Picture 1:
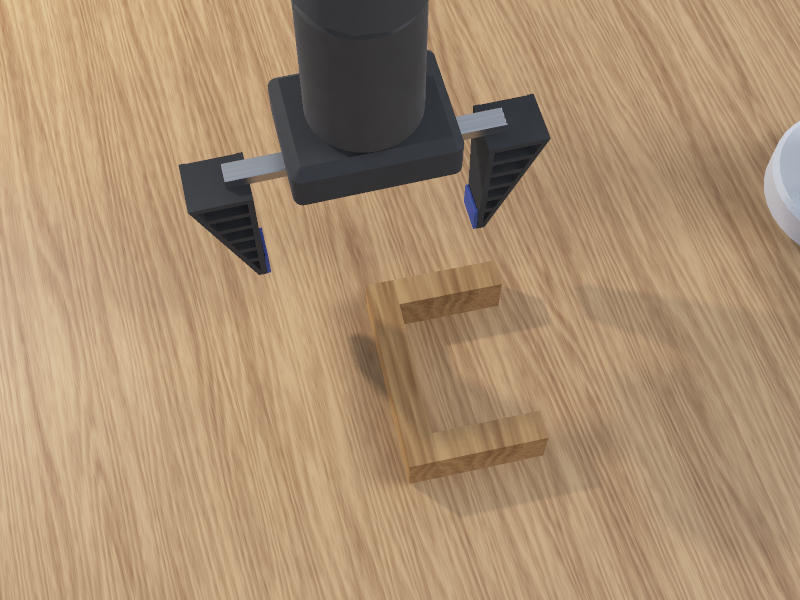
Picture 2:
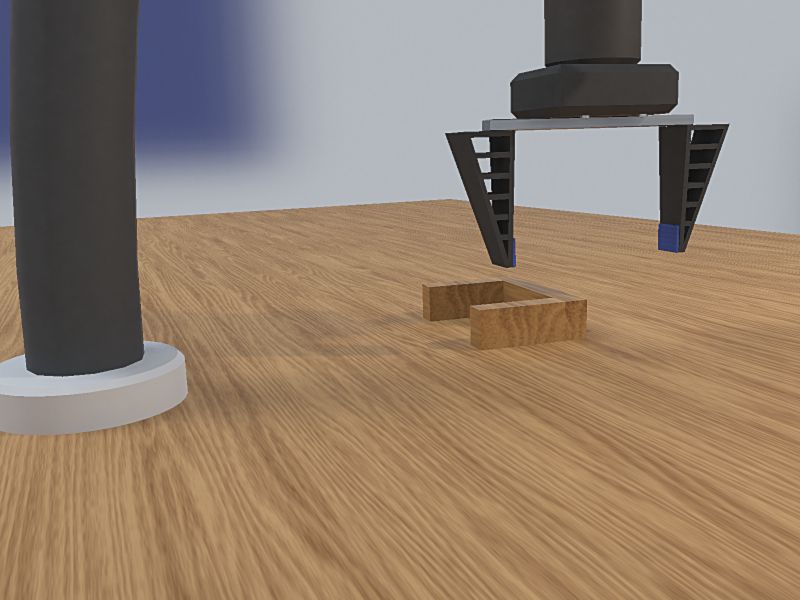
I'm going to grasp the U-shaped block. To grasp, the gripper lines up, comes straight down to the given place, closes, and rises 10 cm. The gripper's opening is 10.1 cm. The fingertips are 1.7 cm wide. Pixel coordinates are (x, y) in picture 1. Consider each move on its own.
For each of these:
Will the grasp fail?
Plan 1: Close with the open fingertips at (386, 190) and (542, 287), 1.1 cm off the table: Yes.
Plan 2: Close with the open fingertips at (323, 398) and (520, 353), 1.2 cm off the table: No.
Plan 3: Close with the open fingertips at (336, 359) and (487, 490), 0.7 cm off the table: Yes.
